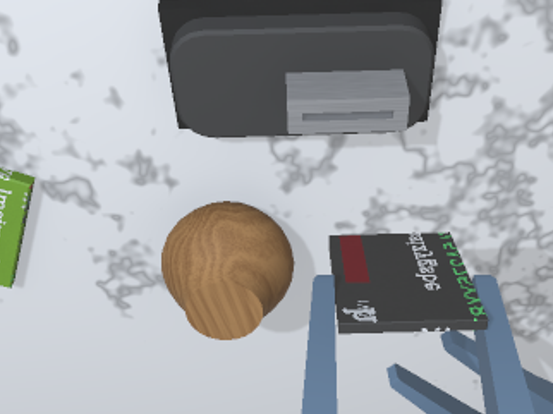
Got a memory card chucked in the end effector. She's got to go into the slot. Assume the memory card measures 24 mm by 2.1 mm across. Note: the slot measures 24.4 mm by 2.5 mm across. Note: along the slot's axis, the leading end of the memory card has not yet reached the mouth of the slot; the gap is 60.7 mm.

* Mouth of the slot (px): (348, 116)
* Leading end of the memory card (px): (388, 238)
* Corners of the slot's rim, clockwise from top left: (302, 113), (393, 110), (393, 118), (302, 121)
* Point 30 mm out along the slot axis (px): (357, 187)
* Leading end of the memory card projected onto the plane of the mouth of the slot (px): (362, 75)
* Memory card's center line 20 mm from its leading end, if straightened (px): (401, 314)
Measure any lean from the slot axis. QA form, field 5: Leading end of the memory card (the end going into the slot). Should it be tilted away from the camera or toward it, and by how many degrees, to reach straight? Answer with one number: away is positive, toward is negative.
-16°
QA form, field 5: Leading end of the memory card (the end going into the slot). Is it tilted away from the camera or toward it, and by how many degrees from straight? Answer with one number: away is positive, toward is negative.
16°
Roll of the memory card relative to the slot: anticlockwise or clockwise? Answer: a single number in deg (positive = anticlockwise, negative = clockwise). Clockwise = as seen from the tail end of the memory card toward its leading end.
-1
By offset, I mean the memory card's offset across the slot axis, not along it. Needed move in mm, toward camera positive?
-11.3 mm
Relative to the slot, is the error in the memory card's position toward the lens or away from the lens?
Toward the lens
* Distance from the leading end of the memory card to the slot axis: 12.5 mm
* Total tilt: 17°
